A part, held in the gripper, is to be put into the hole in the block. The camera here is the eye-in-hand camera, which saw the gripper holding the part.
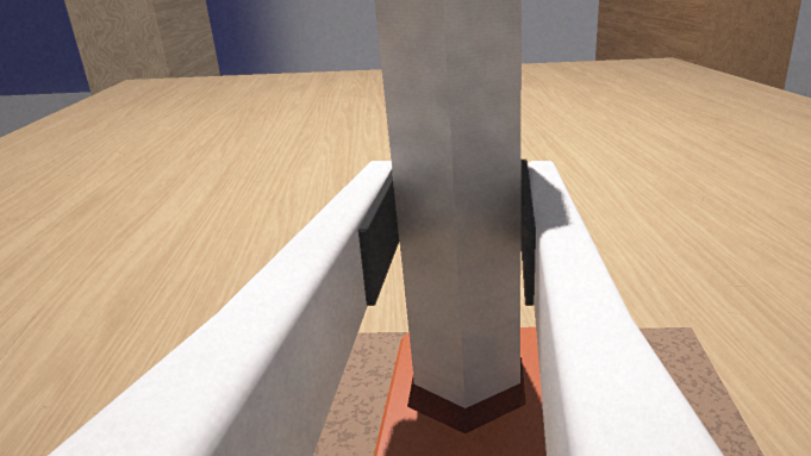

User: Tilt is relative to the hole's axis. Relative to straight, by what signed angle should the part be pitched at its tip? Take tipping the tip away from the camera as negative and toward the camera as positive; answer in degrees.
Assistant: +2°

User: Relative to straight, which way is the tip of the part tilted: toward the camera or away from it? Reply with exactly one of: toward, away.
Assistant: away

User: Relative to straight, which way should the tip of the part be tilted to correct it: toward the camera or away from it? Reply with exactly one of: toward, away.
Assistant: toward

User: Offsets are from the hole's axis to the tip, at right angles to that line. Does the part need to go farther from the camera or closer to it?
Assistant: Closer to the camera, by 2.0 mm.

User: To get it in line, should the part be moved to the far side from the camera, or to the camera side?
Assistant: To the camera side, 2.0 mm.

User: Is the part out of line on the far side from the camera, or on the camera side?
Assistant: On the far side from the camera, 2.0 mm.
